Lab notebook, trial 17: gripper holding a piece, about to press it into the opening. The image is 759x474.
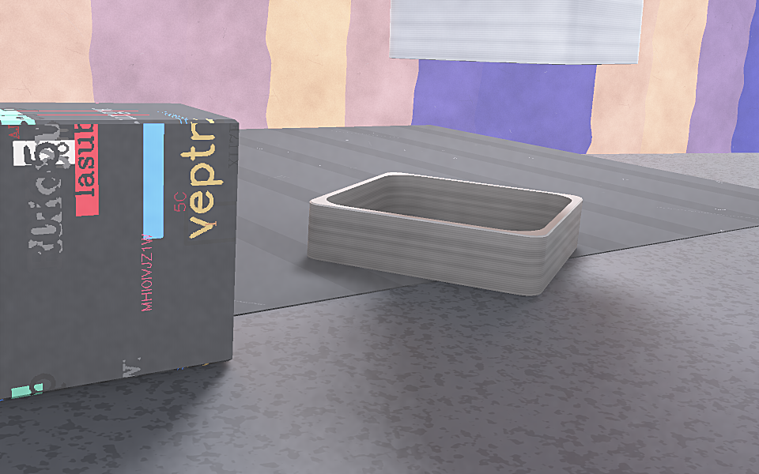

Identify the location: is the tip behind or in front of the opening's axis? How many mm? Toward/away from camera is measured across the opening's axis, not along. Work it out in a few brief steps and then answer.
Tip at [515, 61], opening at [454, 199]
Gap along the axis ≈ 41.5 mm
Pushed straight in, it lands at [501, 195]
Its miss has a component of 7.4 px away from the viewer
Scale that way ≈ 0.6 px/mm
Offset = 7.4 / 0.6 = 12.3 mm
Answer: Behind, 12.3 mm
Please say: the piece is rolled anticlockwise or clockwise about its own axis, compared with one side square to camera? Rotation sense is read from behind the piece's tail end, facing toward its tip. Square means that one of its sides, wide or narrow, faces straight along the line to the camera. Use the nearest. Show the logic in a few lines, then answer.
Across its tip, its midline runs from [433, 57] to [607, 64]
Square to the camera, that would run from [418, 58] to [615, 63]
So it's rolled about 28° clockwise
Answer: Clockwise
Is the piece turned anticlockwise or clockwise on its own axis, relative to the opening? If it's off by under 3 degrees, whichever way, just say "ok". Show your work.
Across its tip, its midline runs from [433, 57] to [607, 64]
Matched to the opening, that would run from [423, 58] to [614, 64]
So it's rolled about 15° clockwise
Answer: Clockwise
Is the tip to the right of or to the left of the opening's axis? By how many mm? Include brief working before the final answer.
Tip at [515, 61], opening at [454, 199]
Gap along the axis ≈ 41.5 mm
Pushed straight in, it lands at [501, 195]
Its miss has a component of 46.0 px to the right
Scale that way ≈ 3.28 px/mm
Offset = 46.0 / 3.28 = 14.0 mm
Answer: Right, 14.0 mm
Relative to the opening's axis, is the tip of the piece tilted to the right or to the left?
Right
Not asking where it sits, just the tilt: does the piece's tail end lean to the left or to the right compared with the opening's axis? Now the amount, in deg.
Left, 2 degrees
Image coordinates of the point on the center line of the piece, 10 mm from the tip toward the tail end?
[517, 26]
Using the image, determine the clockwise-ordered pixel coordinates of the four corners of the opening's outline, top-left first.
[315, 201], [394, 172], [576, 196], [536, 234]
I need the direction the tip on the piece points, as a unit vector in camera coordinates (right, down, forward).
[-0.03, 0.98, 0.22]
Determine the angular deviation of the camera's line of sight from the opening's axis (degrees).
79 degrees
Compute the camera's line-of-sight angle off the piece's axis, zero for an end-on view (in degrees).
89 degrees
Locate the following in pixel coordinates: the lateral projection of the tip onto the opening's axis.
[467, 58]
